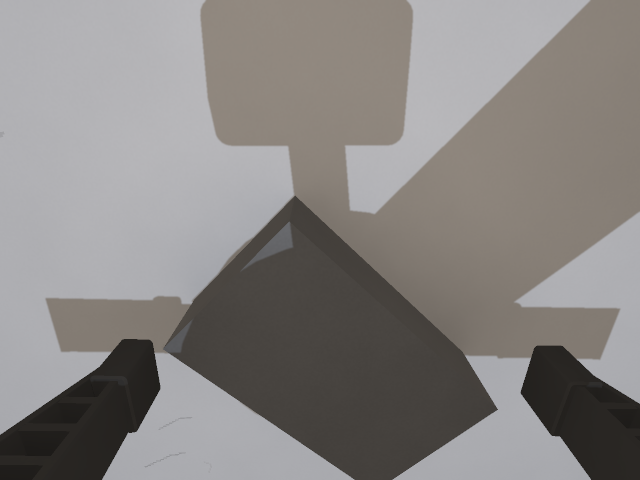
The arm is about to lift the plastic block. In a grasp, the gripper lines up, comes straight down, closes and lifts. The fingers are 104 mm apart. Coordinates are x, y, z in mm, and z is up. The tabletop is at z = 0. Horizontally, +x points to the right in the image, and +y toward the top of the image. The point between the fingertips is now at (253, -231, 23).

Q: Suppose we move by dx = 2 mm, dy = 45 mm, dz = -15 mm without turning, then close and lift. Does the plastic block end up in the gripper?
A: No.

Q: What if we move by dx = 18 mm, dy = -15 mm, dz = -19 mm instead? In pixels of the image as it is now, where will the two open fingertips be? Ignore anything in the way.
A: (241, 359) and (536, 363)
